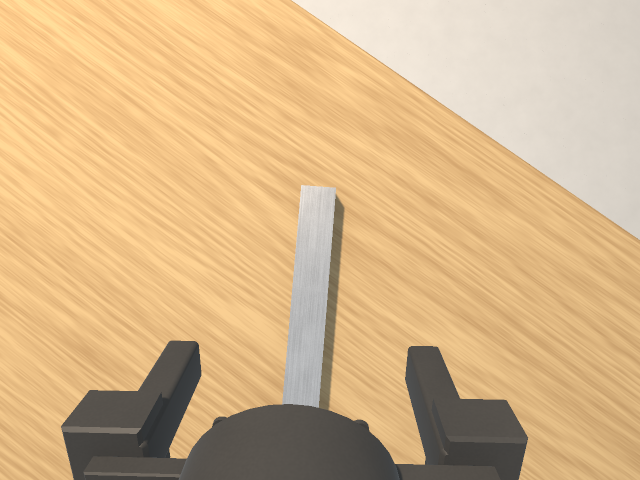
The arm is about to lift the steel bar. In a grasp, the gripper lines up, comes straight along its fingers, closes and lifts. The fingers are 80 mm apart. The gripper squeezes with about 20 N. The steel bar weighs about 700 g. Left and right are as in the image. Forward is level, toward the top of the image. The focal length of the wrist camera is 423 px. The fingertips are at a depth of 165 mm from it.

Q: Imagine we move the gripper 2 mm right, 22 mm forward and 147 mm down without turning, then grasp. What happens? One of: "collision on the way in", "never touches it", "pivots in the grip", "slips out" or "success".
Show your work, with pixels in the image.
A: Open fingertips: (262, 291) and (370, 293)
Their height above the table: 12 mm
Way in: clear.
The fingers overlap it by 12 mm from their tips.
Width at the pads: 26 mm
Once gripped, the pads press on it head-on.
Weight: about 700 g
Center of mass: (308, 309)
The pads can hold that.
Answer: success
